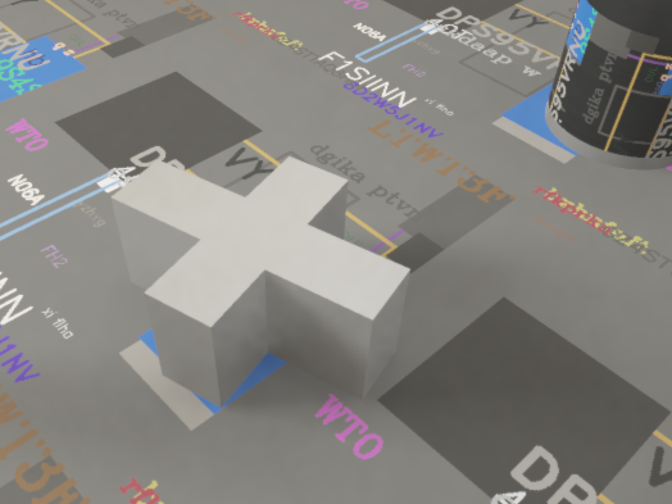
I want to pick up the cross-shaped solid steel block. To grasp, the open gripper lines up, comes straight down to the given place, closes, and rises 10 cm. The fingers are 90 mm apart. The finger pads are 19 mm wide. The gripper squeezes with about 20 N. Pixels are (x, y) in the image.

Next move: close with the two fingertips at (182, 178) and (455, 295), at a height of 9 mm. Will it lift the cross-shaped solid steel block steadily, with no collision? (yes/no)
yes
